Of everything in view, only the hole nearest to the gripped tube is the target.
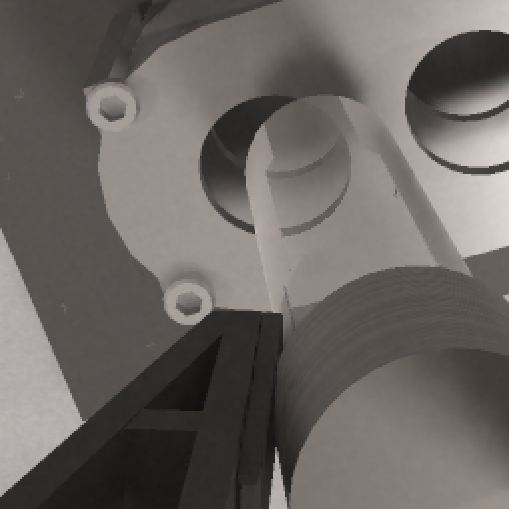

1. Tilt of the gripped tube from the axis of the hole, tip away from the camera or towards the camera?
Away
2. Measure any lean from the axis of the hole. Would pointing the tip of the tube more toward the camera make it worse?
No
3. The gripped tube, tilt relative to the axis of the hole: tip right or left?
Left
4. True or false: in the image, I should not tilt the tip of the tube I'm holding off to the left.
True
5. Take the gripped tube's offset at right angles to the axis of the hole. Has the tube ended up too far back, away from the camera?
No
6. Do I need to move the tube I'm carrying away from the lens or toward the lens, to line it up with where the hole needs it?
I need to move it away from the lens.
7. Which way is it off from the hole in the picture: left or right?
Right
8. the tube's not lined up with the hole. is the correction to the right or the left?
to the left
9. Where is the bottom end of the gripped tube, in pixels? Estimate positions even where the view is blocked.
(321, 167)
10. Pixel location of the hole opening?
(275, 166)
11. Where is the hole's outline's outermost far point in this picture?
(273, 236)
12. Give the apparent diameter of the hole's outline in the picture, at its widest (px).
153 px
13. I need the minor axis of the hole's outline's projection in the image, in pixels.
140 px
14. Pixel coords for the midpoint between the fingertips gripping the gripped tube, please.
(417, 362)
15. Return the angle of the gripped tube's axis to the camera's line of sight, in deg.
20°
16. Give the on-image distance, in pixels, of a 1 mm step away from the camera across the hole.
8.0
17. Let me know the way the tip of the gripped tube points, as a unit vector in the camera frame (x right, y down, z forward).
[-0.13, -0.17, 0.98]
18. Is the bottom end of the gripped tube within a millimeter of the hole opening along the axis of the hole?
No
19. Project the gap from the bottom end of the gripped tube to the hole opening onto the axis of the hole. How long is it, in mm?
8 mm
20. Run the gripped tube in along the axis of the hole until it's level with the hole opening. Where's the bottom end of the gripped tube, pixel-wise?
(321, 140)
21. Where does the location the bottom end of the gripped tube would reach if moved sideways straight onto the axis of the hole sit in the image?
(273, 195)
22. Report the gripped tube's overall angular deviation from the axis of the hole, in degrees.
8°
